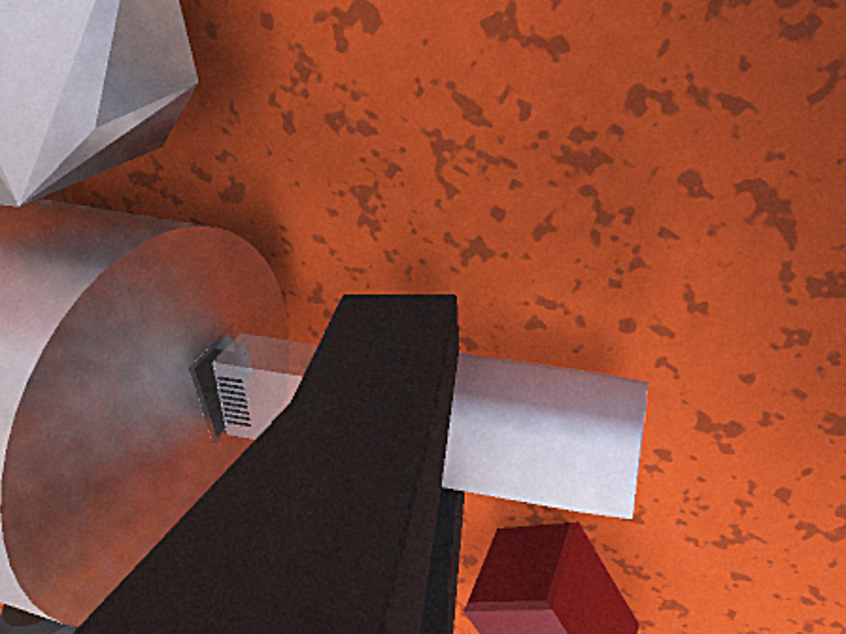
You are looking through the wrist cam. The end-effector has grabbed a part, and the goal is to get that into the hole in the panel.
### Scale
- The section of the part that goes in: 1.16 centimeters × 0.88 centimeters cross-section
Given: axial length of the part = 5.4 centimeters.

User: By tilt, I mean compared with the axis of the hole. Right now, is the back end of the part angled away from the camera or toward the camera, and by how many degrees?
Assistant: Away from the camera, 4 degrees
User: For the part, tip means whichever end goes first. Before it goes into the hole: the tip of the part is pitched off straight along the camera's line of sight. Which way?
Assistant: Toward the lens
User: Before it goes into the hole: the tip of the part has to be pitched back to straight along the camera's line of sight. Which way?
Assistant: Away from the lens
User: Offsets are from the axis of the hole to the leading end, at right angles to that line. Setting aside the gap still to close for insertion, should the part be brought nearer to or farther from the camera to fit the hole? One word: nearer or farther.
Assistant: farther
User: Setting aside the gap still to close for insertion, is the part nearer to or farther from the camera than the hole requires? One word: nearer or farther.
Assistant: nearer
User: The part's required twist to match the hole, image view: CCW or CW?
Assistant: CCW
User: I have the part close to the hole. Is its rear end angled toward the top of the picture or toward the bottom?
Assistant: Top
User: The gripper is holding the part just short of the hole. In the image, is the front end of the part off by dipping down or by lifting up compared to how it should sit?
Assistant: down
